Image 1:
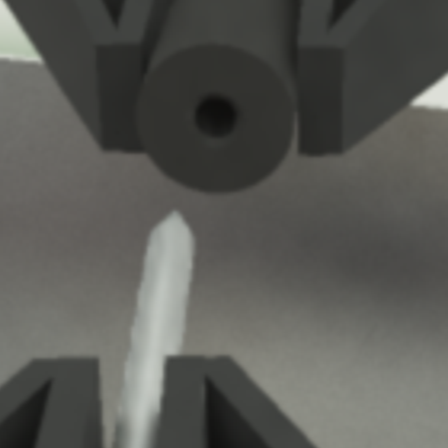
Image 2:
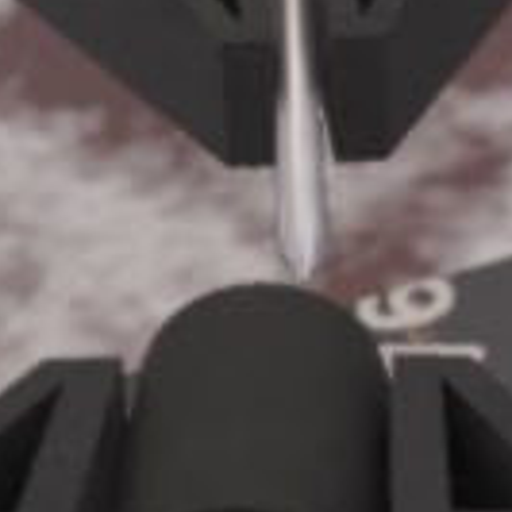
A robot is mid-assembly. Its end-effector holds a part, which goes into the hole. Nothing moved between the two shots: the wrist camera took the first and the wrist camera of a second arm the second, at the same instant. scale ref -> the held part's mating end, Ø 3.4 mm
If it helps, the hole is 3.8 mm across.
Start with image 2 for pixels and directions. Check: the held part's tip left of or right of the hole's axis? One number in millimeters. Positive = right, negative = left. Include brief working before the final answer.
Leading end at [304, 283], hole at [264, 395]
Gap along the axis ≈ 16.0 mm
Pushed straight in, it lands at [295, 414]
Its miss has a component of 32.2 px right
Scale that way ≈ 18.35 px/mm
Offset = 32.2 / 18.35 = 1.8 mm
Final answer: 1.8
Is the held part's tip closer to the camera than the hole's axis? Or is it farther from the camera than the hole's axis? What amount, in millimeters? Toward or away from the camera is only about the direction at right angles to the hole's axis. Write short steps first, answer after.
Image 2: leading end at [304, 283], hole at [264, 395]
Image 1: leading end at [176, 213], hole at [215, 120]
Let g be the gap along the axis, d the offset away from image 2's camera, and s the offset to the right in image 2
s ≈ 1.8 mm
In image 2 it looks 7.1 mm out along the axis: 0.5 g - 0.87 d + 0.01 s = 7.1
In image 1 it looks 7.7 mm out along the axis: 0.39 g + 0.86 d + 0.32 s = 7.7
Solving: g = 16.0 mm, d = 1.0 mm
Final answer: farther, 1.0 mm
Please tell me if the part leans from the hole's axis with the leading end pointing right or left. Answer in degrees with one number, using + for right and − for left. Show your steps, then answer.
Leading end at [304, 283]
50 mm back along its center line: [295, 12]
If it were straight, that would be at [322, 13]
The difference has a component of 27.6 px left
At about 12.02 px/mm, that's 27.6 / 12.02 = 2.3 mm
Its back end leans asin(2.3 / 50) = 3° that way, so its leading end points right
Final answer: 3
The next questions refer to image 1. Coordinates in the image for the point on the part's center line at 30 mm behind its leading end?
[144, 417]
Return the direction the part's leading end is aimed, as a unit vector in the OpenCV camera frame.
[0.03, -0.53, 0.85]
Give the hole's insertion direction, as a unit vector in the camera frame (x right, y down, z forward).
[0.08, -0.53, 0.84]
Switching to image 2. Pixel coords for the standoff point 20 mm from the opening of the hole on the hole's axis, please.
[279, 237]
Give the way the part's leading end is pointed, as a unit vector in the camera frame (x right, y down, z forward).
[0.05, 0.50, -0.86]
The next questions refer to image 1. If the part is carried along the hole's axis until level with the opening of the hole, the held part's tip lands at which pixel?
[196, 134]
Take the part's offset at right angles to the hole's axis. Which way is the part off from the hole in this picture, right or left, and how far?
Left, 1.3 mm
